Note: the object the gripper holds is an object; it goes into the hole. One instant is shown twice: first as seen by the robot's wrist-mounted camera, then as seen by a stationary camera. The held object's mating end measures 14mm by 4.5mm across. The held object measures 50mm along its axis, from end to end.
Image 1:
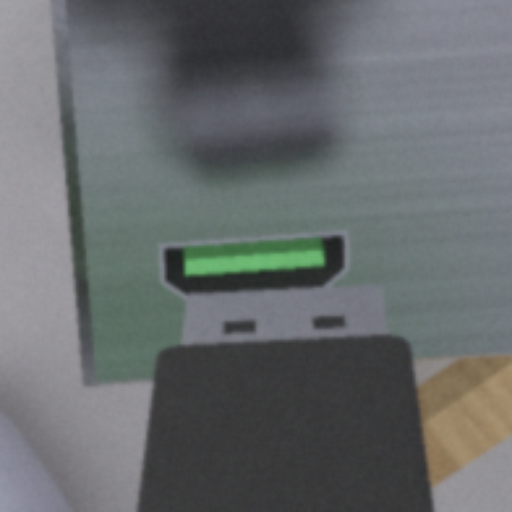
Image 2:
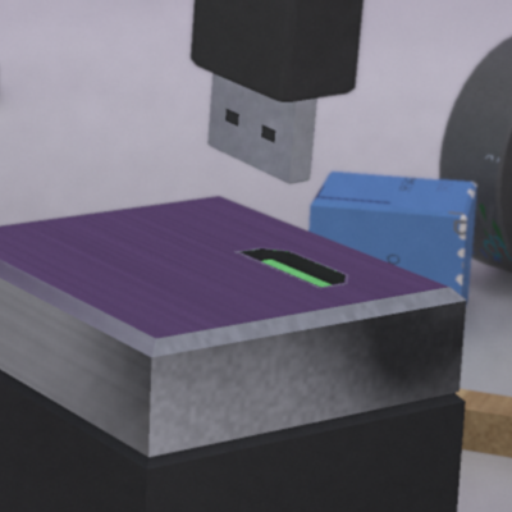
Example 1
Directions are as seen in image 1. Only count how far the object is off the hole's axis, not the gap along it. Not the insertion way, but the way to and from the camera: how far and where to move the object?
4 mm farther from the camera
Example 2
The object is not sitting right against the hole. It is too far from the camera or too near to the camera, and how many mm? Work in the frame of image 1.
Too near to the camera, by 4 mm.
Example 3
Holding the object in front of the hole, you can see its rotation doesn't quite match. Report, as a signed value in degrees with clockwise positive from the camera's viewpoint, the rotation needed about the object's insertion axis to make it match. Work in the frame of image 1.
+2 degrees
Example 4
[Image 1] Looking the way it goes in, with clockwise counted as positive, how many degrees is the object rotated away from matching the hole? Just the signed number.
-2
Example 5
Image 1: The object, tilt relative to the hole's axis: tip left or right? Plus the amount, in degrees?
right, 4°
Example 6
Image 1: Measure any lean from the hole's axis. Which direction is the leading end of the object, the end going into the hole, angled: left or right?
right
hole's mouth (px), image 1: [255, 268]
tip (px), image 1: [286, 315]
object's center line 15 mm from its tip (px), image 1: [287, 465]
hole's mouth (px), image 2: [297, 266]
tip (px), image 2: [264, 162]
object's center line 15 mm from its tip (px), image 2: [275, 20]
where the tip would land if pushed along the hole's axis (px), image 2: [259, 266]
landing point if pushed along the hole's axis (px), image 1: [274, 225]
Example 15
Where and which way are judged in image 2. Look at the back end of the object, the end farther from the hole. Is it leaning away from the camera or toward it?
Toward it
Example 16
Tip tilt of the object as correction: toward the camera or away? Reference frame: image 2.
As correction, the tip should be tilted 4° toward the camera.
